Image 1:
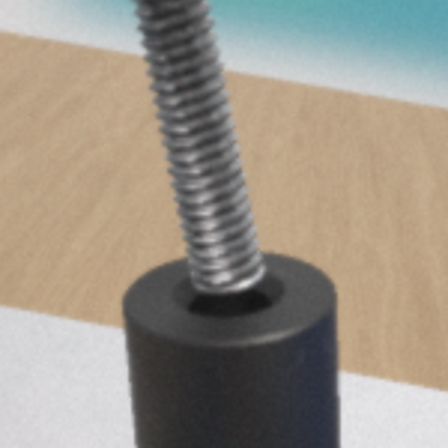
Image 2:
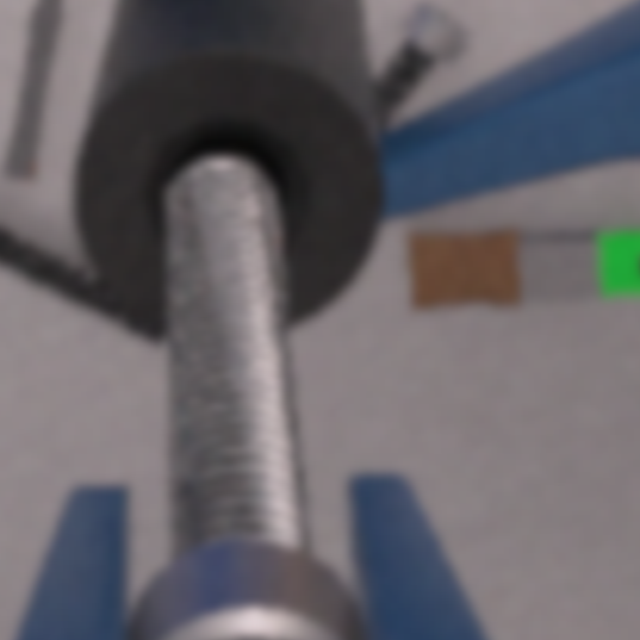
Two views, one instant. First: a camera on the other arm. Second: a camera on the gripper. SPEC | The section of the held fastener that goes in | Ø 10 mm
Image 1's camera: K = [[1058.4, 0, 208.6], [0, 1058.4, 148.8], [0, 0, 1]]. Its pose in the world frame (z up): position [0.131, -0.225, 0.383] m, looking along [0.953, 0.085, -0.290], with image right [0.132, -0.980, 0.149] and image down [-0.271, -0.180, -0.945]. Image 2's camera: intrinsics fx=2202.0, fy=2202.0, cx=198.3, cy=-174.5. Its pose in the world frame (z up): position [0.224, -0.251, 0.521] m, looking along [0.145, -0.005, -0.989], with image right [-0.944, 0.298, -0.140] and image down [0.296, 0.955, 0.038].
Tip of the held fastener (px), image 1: (229, 278)
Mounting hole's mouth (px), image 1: (228, 291)
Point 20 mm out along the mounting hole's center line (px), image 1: (219, 148)
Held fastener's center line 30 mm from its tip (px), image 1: (183, 62)
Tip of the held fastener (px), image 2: (221, 205)
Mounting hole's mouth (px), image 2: (227, 198)
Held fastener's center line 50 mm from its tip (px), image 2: (241, 571)
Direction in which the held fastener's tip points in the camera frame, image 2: [-0.02, -0.34, 0.94]
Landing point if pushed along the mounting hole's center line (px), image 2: (221, 198)
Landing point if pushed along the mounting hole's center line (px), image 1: (229, 290)
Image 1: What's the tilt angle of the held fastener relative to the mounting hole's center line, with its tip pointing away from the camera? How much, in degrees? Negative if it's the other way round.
0
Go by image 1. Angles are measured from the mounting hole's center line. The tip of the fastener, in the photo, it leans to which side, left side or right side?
right
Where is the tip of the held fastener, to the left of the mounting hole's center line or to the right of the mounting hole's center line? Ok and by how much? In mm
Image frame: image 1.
Right, 0.2 mm
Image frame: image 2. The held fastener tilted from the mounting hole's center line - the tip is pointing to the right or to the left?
Left
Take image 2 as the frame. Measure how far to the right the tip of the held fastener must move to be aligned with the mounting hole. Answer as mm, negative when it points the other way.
0.5
